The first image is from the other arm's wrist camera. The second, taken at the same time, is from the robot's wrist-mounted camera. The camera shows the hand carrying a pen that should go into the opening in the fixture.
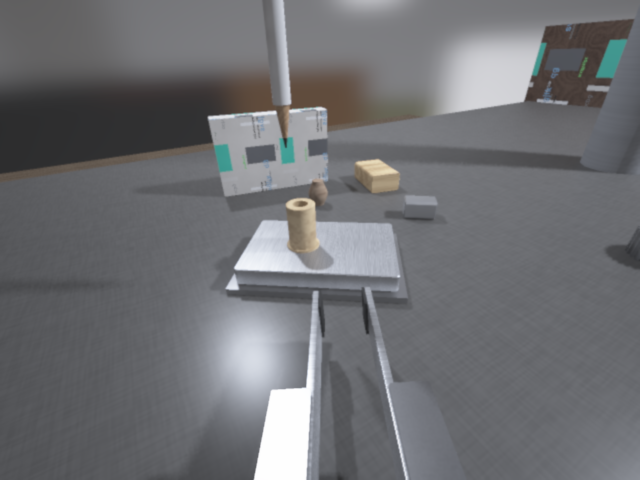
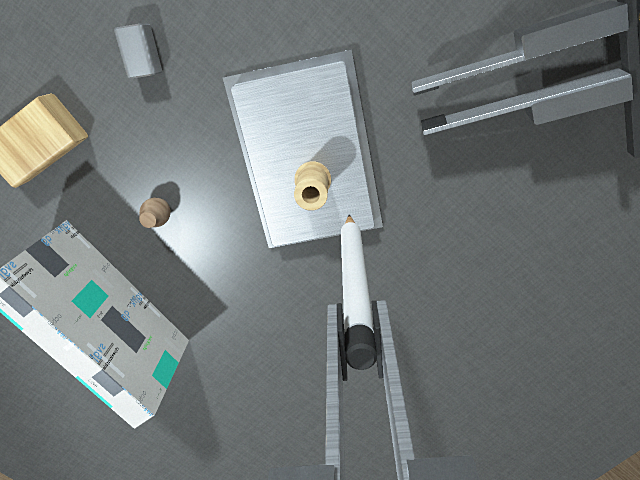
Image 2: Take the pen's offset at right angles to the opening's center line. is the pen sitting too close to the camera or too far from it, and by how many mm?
too close to the camera, 4 mm
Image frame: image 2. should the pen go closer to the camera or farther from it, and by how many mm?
farther from the camera, 4 mm
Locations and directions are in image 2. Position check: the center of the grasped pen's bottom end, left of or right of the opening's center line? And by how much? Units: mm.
Right, 22 mm
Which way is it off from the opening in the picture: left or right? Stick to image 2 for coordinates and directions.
Right
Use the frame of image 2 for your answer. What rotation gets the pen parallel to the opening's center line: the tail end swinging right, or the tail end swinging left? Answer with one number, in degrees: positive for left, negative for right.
0
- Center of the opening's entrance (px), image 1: [300, 203]
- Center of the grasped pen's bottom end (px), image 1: [286, 148]
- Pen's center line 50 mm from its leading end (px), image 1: [276, 43]
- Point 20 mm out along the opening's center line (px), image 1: [298, 176]
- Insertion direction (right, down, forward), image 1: [0.03, 0.85, 0.53]
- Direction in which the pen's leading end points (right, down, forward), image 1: [0.03, 0.85, 0.53]
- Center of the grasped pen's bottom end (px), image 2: [349, 215]
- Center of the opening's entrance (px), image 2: [310, 194]
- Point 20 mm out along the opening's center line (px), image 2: [309, 205]
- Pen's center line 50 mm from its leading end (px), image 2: [352, 254]
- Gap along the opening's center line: 45 mm
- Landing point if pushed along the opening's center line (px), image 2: [347, 189]
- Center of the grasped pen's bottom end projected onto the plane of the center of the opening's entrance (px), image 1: [292, 218]
